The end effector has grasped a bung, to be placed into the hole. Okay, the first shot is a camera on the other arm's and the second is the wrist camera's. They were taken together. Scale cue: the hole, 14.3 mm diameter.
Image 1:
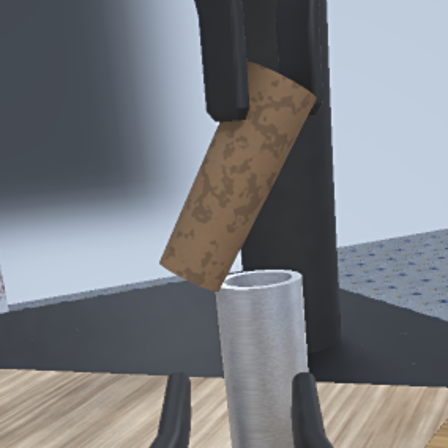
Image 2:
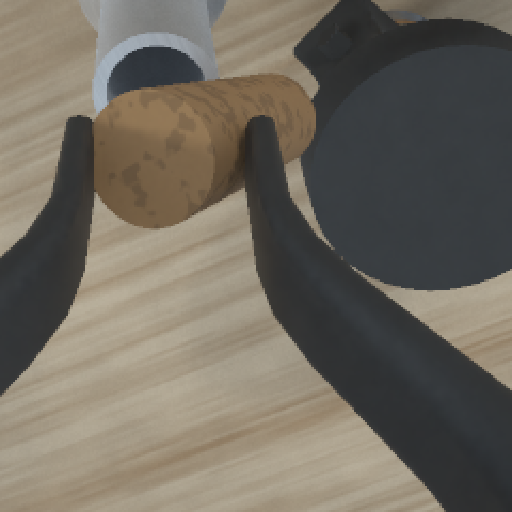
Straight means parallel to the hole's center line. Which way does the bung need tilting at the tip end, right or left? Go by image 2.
Left

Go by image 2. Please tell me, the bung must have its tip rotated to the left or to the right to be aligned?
To the left.

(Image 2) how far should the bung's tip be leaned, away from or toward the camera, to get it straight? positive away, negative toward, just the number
-23°

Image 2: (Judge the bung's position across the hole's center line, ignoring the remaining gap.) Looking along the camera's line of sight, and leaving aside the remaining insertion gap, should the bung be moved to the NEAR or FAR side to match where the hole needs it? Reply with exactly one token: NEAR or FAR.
NEAR

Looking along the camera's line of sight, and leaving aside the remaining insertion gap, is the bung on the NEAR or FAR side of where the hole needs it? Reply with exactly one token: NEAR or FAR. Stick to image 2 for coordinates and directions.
FAR

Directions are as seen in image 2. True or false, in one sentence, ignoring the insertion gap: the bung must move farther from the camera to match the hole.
False, it must not move farther from the camera.

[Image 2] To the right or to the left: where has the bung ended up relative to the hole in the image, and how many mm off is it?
To the right, 15.3 mm

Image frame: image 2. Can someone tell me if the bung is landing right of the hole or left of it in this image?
It's landing right of it.

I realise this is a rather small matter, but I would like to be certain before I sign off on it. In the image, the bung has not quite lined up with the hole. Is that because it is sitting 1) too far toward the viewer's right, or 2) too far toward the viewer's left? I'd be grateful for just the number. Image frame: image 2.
1
